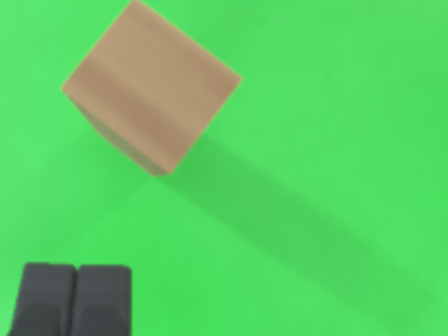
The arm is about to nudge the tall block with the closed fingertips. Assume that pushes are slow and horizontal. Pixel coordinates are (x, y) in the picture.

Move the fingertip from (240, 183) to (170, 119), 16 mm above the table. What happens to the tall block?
It slides, and turns counterclockwise by about 30° (seen from above).
